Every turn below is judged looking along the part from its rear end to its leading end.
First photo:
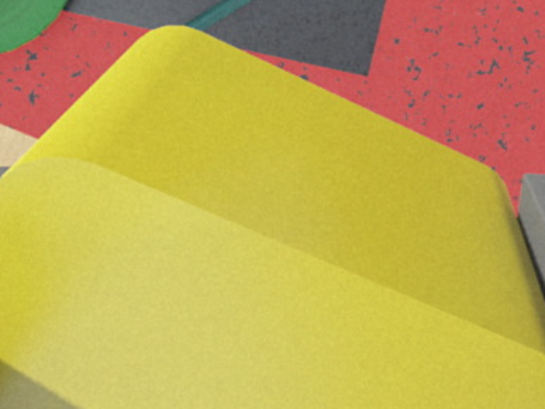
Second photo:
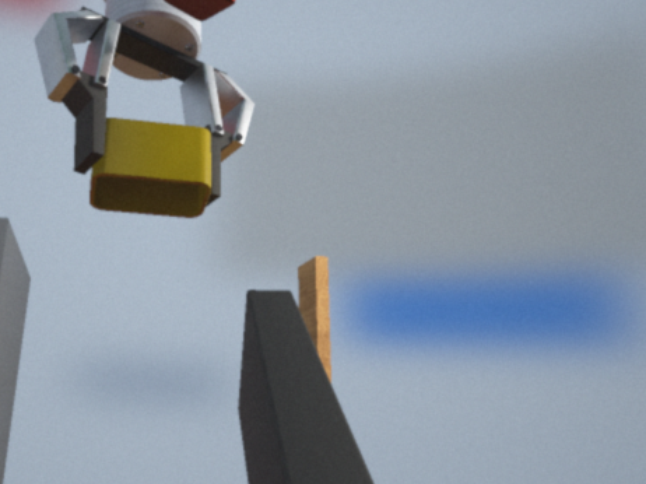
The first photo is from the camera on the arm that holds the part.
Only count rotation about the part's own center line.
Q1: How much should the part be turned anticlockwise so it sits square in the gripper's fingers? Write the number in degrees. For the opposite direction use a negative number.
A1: +25.5
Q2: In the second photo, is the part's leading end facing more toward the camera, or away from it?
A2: Toward
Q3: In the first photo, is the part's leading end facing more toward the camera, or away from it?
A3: Away
